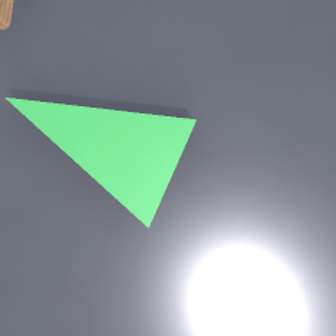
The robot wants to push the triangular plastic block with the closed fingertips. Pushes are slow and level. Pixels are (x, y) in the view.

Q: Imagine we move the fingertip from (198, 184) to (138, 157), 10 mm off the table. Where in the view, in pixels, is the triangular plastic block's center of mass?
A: (117, 148)

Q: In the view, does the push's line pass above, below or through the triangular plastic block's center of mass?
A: Through it

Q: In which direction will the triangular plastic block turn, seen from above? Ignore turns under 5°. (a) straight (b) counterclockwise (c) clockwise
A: a
